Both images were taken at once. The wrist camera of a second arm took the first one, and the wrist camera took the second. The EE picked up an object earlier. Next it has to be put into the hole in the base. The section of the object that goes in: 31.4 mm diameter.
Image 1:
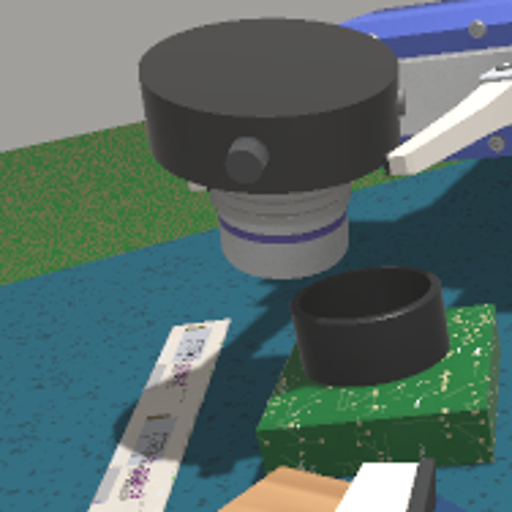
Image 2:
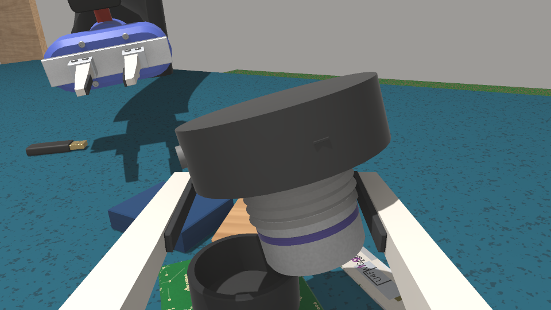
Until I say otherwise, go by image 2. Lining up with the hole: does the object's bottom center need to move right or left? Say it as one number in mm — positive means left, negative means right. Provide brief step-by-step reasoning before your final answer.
Bottom at (315, 248), hole at (242, 262)
Gap along the axis ≈ 8.6 mm
Pushed straight in, it lands at (316, 271)
Its miss has a component of 72.8 px right
Scale that way ≈ 3.06 px/mm
Offset = 72.8 / 3.06 = 23.8 mm
So: +23.8
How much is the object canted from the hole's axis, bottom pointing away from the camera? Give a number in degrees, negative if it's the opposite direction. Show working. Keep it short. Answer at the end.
If it were straight, the object would be seen about 56° from end-on
It's seen about 63° from end-on
Its upper end leans 63 - 56 = 7° away from the camera, so its bottom points toward the camera
So: -7
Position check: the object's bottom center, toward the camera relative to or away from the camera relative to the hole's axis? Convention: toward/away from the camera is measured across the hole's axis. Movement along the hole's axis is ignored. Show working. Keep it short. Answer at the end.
Image 2: bottom at (315, 248), hole at (242, 262)
Image 1: bottom at (286, 247), hole at (365, 292)
Let g be the gap along the axis, d the offset away from image 2's camera, and s the offset to the right in image 2
s ≈ 23.8 mm
In image 2 it looks 1.0 mm out along the axis: 0.82 g + 0.57 d - 0.06 s = 1.0
In image 1 it looks 14.3 mm out along the axis: 0.94 g - 0.3 d + 0.16 s = 14.3
Solving: g = 8.6 mm, d = -8.1 mm
So: toward
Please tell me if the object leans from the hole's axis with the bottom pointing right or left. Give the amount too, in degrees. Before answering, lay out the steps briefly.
Bottom at (315, 248)
30 mm back along its center line: (290, 158)
If it were straight, that would be at (312, 158)
The difference has a component of 21.2 px left
At about 3.45 px/mm, that's 21.2 / 3.45 = 6.1 mm
Its upper end leans asin(6.1 / 30) = 12° that way, so its bottom points right
So: 12° right
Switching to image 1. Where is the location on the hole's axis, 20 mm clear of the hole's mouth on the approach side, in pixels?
(351, 213)
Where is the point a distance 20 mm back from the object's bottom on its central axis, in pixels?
(280, 175)
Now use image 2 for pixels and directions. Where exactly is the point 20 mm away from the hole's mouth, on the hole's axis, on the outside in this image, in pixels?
(237, 209)
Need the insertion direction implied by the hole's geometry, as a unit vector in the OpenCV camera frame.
[0.06, 0.94, 0.35]
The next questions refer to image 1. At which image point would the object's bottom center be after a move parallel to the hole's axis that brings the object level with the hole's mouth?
(293, 279)
